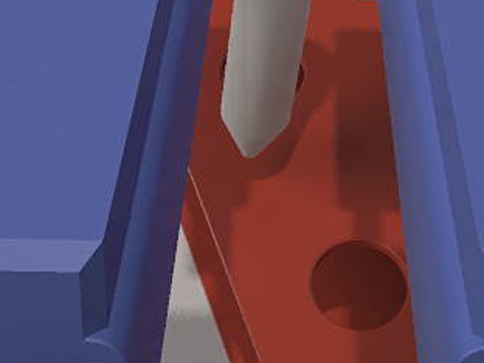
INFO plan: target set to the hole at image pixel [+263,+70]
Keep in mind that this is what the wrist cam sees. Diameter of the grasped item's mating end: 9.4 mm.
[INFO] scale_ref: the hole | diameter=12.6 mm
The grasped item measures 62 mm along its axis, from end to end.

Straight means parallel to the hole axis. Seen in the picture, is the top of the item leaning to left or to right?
right
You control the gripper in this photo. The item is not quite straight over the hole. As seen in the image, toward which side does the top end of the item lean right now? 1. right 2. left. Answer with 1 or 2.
1
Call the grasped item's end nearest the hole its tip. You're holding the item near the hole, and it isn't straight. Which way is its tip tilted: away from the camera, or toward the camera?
toward
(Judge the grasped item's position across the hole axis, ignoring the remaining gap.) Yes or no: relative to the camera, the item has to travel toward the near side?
No
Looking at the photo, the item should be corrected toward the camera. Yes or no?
No
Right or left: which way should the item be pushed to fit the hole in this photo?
It should be pushed to the right.
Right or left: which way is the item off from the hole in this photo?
It's off to the left.
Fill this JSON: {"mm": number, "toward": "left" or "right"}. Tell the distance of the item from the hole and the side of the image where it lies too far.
{"mm": 2.1, "toward": "left"}
